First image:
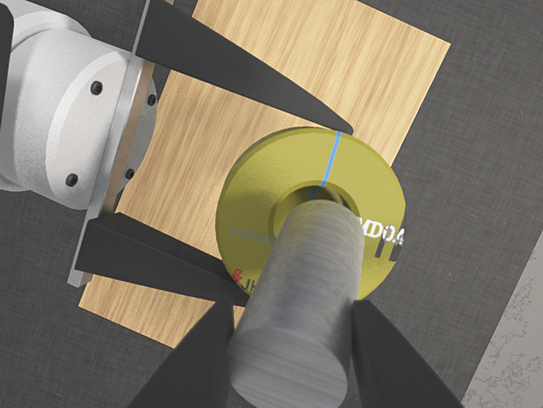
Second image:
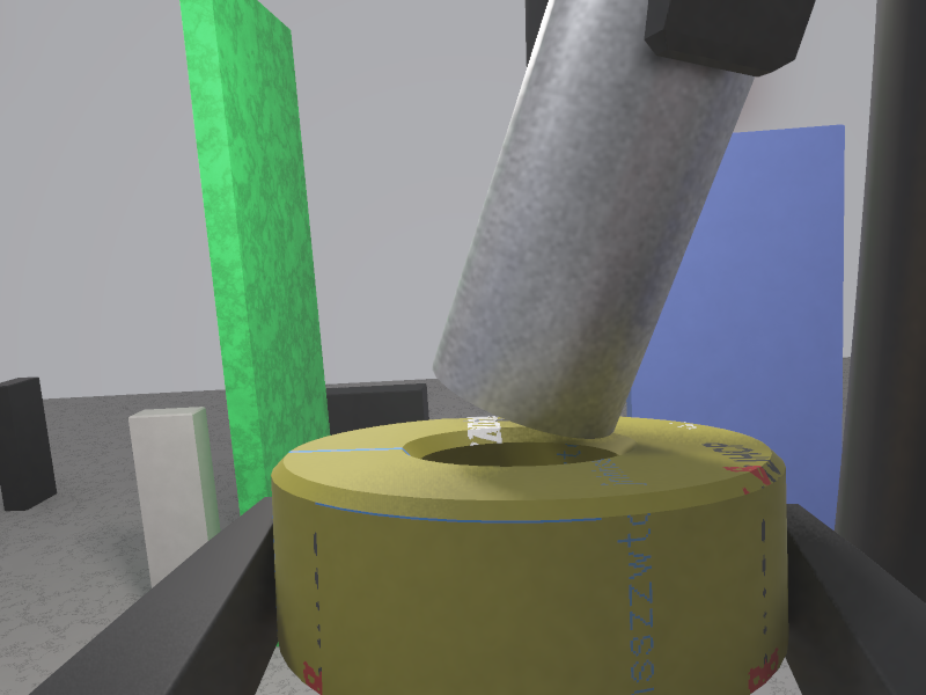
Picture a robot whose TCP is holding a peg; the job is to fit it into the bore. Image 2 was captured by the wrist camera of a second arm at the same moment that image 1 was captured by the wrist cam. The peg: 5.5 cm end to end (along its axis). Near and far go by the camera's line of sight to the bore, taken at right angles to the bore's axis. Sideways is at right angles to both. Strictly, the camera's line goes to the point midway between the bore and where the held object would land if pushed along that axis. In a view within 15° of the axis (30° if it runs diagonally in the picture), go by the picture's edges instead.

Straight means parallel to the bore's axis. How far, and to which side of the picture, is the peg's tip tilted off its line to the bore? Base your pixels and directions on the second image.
20° to the left

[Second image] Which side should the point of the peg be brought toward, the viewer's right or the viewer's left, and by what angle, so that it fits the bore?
The viewer's right, 20°

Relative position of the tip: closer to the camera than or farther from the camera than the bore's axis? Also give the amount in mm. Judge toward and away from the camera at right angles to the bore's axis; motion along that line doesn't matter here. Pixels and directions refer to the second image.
2.1 mm farther

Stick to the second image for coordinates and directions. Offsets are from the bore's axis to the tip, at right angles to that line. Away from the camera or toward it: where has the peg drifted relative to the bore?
Away from it

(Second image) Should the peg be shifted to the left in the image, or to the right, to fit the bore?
It should be shifted to the left.

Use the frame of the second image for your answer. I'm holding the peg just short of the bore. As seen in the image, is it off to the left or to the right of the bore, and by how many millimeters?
To the right, 0.9 mm

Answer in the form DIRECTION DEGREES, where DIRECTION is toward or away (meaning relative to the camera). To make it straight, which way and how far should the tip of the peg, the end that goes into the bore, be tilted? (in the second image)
toward 12
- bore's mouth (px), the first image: [314, 226]
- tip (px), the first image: [322, 236]
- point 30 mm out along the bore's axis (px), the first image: [332, 256]
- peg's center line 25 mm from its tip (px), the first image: [308, 285]
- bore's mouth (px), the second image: [518, 443]
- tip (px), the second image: [523, 393]
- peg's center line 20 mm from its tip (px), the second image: [574, 251]
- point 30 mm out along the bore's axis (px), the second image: [511, 215]
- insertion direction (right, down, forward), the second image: [0.03, 1.00, 0.03]
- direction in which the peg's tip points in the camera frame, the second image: [-0.30, 0.92, 0.25]
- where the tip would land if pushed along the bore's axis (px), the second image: [524, 440]
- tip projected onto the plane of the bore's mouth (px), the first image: [319, 231]
